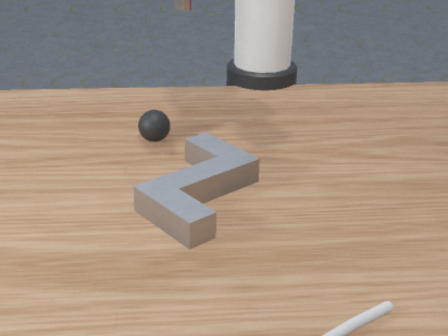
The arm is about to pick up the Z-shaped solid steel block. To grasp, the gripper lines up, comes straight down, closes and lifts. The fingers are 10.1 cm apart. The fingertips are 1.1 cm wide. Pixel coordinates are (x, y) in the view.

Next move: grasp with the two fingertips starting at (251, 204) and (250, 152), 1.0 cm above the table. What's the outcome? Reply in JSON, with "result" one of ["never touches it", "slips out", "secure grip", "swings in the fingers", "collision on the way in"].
{"result": "slips out"}
